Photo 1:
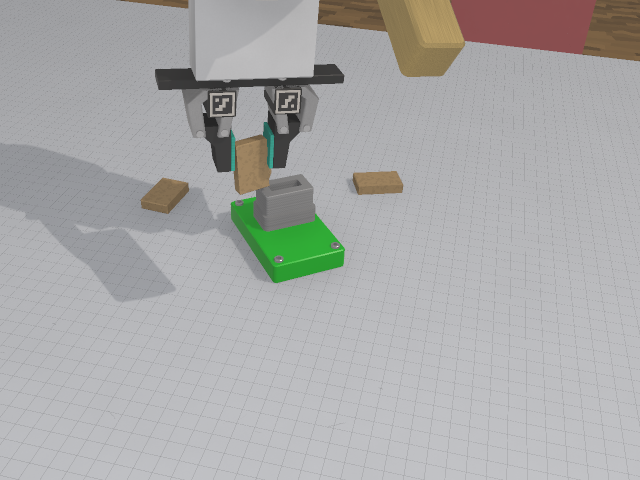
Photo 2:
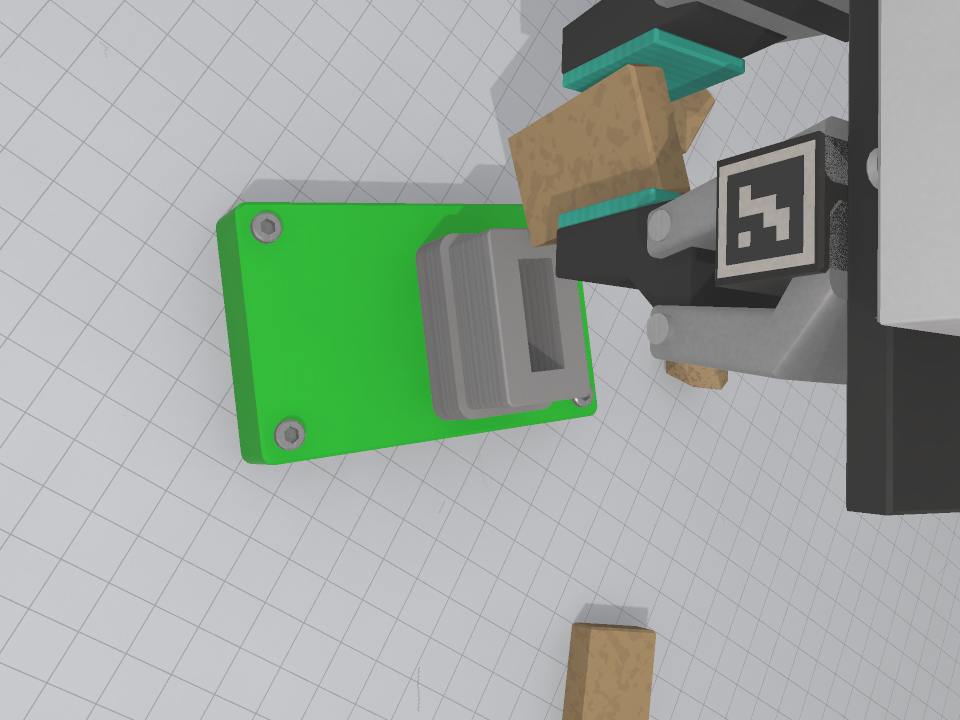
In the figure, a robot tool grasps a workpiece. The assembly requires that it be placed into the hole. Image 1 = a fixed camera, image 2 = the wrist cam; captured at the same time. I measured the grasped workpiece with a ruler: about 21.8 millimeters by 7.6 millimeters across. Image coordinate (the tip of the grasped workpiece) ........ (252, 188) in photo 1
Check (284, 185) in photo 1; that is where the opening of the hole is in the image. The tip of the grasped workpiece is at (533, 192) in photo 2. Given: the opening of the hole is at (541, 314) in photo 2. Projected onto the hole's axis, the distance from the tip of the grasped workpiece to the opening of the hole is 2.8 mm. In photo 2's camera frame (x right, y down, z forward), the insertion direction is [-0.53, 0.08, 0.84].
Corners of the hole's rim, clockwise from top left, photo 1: (267, 185), (297, 179), (302, 185), (271, 191)
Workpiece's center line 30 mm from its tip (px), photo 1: (249, 149)
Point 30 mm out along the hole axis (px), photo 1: (285, 146)
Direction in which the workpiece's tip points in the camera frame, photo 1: [0.01, 0.80, 0.60]
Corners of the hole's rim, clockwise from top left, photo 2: (517, 258), (551, 257), (564, 368), (531, 372)
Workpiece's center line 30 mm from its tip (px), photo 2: (635, 140)
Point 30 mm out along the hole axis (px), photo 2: (644, 292)
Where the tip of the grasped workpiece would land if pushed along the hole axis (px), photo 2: (525, 196)
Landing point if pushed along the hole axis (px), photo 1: (252, 192)
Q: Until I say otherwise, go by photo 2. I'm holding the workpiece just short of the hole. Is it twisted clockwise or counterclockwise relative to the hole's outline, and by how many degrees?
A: Counterclockwise, 5 degrees.
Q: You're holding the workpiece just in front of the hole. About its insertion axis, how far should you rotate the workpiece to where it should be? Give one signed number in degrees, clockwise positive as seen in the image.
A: +5°
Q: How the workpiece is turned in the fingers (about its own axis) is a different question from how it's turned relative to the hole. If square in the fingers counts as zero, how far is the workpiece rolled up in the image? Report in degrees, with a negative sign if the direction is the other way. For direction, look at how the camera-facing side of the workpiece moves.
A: -14
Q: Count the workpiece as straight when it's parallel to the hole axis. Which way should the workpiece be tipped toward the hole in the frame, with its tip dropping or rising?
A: rising
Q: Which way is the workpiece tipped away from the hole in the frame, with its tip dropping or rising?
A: dropping
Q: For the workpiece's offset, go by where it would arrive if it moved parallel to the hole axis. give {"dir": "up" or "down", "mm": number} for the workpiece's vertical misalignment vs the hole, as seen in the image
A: {"dir": "up", "mm": 23}
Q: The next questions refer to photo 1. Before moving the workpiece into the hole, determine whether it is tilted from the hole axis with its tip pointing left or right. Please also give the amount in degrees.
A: Right, 3 degrees
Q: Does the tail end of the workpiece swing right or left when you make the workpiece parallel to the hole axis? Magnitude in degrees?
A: Right, 3 degrees
